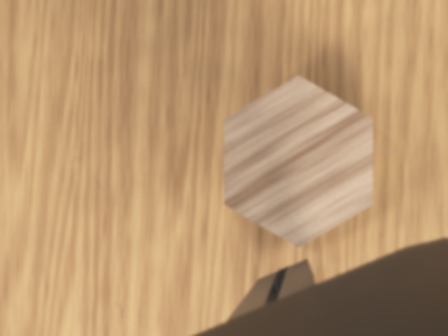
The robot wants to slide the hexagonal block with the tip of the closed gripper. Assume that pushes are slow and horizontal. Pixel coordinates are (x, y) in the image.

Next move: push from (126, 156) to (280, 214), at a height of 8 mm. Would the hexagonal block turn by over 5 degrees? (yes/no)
yes
